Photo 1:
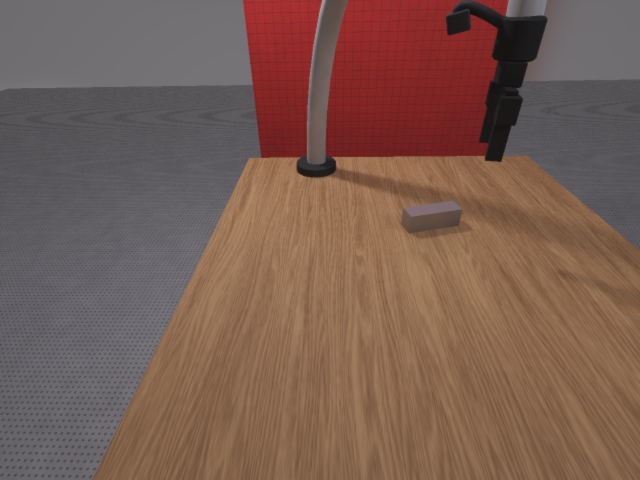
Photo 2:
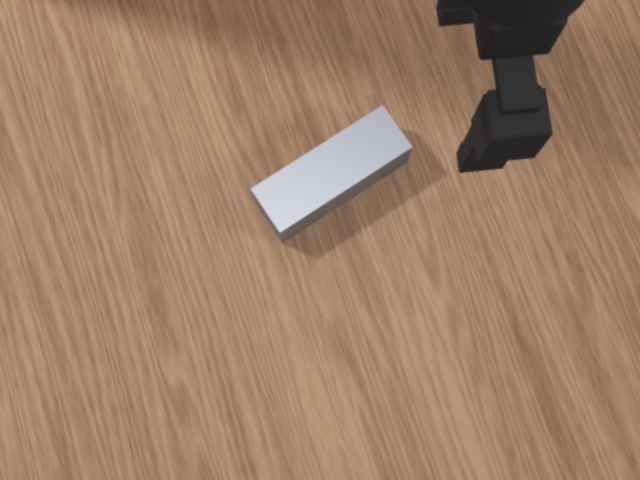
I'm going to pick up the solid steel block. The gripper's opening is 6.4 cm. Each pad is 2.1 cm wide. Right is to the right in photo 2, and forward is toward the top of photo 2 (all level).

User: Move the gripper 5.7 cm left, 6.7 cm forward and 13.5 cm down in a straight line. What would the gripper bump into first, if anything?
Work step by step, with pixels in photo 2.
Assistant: Path of the gripper's tip: (468, 86) to (341, 63)
Height above the table: 13.6 cm to 0.1 cm
After 12.4 cm, a finger hits the solid steel block at (356, 121).
Answer: The solid steel block
